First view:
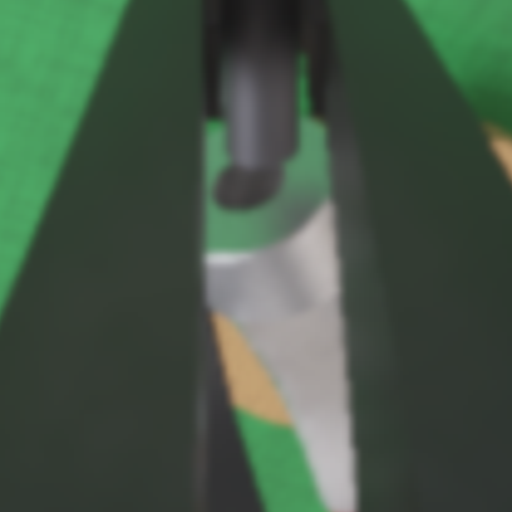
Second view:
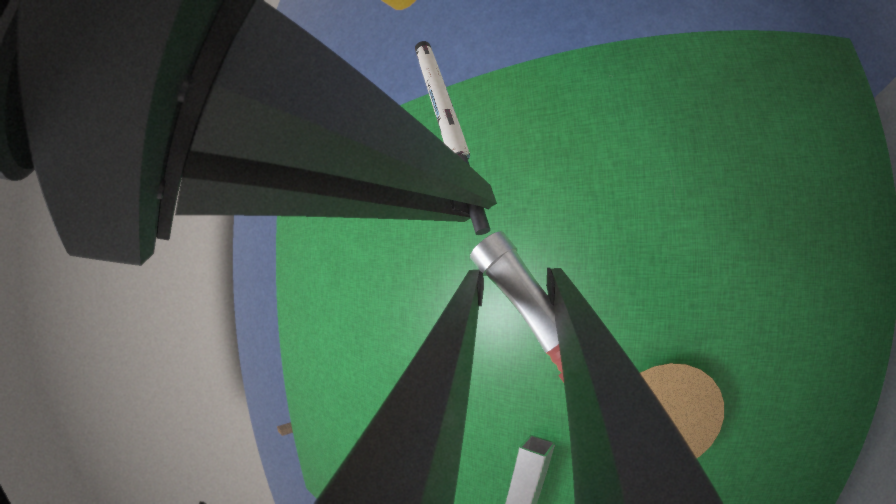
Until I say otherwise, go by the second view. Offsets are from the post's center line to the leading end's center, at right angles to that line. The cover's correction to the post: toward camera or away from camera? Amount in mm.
Toward camera, 3 mm.
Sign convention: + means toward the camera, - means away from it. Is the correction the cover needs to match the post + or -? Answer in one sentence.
The correction is +.
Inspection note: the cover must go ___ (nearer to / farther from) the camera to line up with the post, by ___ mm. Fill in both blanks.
Nearer to, 3 mm
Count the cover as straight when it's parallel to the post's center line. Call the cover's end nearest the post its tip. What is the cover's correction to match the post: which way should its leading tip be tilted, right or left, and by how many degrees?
Right, 21 degrees
